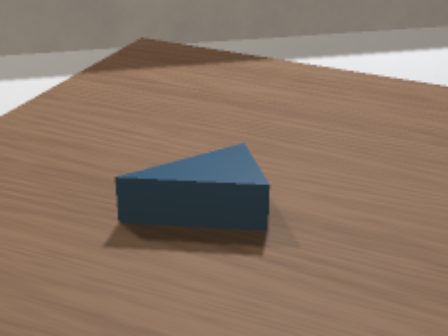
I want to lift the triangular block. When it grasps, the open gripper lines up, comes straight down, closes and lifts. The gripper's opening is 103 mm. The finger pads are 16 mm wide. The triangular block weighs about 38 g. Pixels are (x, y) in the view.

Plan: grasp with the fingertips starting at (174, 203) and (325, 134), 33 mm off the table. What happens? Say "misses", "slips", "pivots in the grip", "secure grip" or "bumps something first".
misses
